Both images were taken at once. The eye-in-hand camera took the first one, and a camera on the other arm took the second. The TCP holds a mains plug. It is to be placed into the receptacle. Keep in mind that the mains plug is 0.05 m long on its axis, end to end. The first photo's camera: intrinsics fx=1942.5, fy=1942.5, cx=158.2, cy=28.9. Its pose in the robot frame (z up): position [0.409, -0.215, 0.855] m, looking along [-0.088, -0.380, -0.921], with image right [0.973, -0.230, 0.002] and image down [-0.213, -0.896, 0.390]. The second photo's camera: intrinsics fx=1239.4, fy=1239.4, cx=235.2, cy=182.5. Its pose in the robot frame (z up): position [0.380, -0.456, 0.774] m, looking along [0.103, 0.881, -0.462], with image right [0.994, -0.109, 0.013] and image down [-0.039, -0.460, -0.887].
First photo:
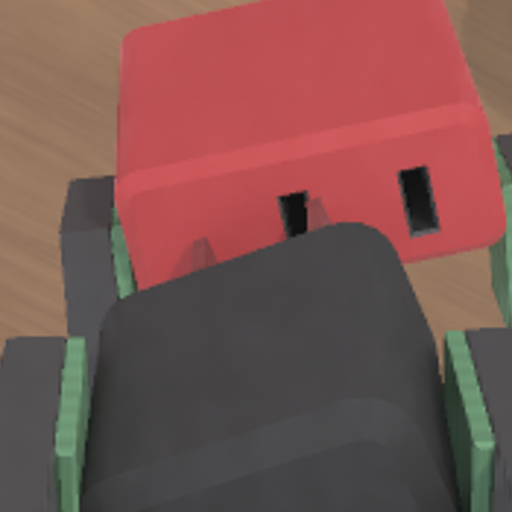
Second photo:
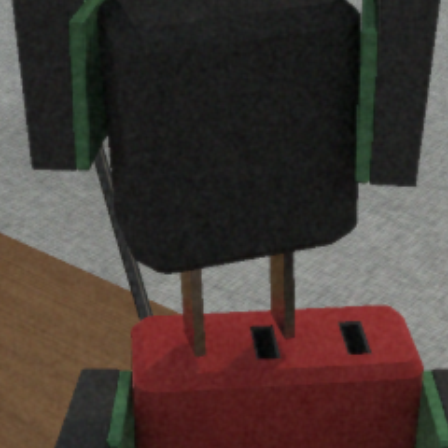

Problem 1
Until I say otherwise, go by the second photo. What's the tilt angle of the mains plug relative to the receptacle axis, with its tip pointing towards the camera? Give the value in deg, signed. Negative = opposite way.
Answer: -1

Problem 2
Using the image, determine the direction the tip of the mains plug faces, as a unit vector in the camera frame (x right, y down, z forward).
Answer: [0.04, 0.88, 0.47]

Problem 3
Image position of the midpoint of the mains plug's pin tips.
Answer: (239, 336)

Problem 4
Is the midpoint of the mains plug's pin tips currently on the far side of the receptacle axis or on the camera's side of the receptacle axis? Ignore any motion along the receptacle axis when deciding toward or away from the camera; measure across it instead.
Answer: camera's side

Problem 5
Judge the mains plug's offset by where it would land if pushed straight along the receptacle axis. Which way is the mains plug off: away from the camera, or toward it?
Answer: toward

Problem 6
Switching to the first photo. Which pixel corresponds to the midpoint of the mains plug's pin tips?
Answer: (267, 241)

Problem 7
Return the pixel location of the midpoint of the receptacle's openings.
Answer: (359, 214)

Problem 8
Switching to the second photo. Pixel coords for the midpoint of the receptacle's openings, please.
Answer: (309, 339)

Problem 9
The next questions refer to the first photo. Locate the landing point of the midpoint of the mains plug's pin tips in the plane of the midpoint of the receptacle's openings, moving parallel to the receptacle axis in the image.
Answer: (266, 235)

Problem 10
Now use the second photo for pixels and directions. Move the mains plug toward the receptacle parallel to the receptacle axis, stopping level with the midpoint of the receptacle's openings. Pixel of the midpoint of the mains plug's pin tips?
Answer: (239, 344)

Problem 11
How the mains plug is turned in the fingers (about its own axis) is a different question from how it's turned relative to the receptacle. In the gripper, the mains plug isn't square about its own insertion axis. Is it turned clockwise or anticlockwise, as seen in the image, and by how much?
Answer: anticlockwise, 22°

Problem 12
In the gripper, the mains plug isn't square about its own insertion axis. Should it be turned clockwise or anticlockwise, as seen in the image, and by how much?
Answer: clockwise, 22°

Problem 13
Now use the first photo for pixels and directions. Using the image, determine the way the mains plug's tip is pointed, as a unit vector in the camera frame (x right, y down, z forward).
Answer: [0.05, -0.40, 0.91]

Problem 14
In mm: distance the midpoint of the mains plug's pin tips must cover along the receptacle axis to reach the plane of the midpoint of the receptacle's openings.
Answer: 1.3 mm

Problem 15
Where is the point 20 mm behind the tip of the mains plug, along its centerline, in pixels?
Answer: (268, 347)

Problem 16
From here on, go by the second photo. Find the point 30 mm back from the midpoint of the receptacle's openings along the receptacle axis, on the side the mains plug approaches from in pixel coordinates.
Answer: (319, 146)

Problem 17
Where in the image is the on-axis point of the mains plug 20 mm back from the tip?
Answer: (234, 210)

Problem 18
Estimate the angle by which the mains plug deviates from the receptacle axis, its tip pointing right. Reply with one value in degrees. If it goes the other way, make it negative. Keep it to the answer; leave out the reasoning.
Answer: +3

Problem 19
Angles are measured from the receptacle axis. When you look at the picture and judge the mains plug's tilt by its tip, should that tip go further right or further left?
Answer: The tip should go further left.

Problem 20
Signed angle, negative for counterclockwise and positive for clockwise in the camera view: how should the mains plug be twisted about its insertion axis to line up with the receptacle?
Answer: 10°

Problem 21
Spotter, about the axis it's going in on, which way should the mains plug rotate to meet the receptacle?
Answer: Clockwise

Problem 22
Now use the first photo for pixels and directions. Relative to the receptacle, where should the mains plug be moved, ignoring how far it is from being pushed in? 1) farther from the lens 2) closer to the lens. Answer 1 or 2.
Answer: 2

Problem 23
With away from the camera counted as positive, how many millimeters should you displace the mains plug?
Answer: -0.9 mm

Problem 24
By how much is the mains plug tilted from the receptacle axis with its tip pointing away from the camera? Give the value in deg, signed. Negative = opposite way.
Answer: 0
